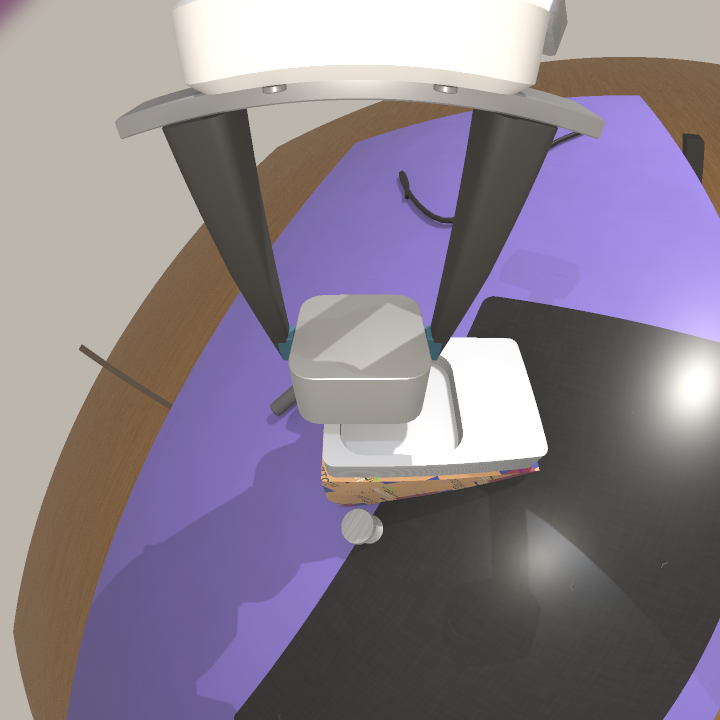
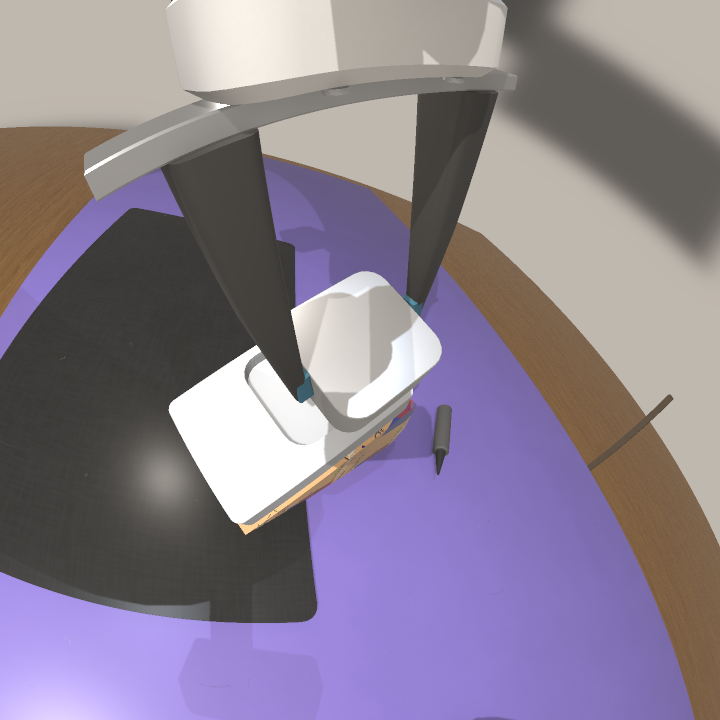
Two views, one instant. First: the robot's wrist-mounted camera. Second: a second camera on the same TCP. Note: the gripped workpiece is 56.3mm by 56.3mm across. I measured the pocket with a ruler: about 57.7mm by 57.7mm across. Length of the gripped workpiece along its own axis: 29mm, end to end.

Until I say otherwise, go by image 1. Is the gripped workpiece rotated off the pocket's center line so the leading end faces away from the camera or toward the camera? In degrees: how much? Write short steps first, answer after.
If it were straight, the gripped workpiece would be seen about 34° from end-on
It's seen about 43° from end-on
Its rear end leans 43 - 34 = 9° away from the camera, so its leading end points toward the camera
Answer: toward, 9°
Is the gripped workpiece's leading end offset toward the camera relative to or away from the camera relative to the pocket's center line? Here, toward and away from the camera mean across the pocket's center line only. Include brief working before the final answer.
Image 1: leading end at (360, 376), pocket at (400, 399)
Image 2: leading end at (353, 362), pocket at (311, 376)
Let g be the gap along the axis, d the offset away from image 1's camera, and s the offset to the right in image 1
s ≈ -20.4 mm
In image 1 it looks 6.9 mm out along the axis: 0.51 g + 0.85 d + 0.1 s = 6.9
In image 2 it looks 3.1 mm out along the axis: 0.46 g - 0.83 d - 0.32 s = 3.1
Solving: g = 5.5 mm, d = 7.2 mm
Answer: away
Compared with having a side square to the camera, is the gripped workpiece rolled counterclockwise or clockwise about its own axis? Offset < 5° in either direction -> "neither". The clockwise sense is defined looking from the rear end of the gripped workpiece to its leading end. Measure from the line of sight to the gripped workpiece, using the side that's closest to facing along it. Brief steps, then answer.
Across its leading end, its midline runs from (302, 377) to (417, 376)
Square to the camera, that would run from (302, 377) to (417, 376)
So it's rolled about 0°
Answer: neither
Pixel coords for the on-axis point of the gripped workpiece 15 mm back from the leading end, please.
(360, 354)
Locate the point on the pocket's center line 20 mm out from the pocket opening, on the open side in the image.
(404, 376)
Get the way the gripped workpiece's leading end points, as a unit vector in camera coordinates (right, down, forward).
[0.01, 0.72, 0.70]
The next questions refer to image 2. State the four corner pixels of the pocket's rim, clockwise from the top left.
(236, 367), (323, 312), (392, 384), (298, 454)
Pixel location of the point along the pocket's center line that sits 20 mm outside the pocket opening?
(308, 356)
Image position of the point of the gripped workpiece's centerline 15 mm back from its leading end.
(358, 350)
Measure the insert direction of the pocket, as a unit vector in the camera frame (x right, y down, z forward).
[-0.05, 0.49, 0.87]
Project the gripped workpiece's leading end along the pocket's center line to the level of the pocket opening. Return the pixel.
(353, 368)
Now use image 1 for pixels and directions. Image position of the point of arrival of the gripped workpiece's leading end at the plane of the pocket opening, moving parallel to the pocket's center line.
(360, 383)
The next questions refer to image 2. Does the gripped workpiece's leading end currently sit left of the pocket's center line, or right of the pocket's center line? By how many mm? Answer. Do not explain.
right, 21.3 mm
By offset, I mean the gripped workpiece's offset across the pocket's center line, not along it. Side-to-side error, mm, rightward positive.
21.3 mm
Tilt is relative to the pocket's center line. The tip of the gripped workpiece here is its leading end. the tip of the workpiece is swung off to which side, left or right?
left
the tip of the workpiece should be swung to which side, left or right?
right
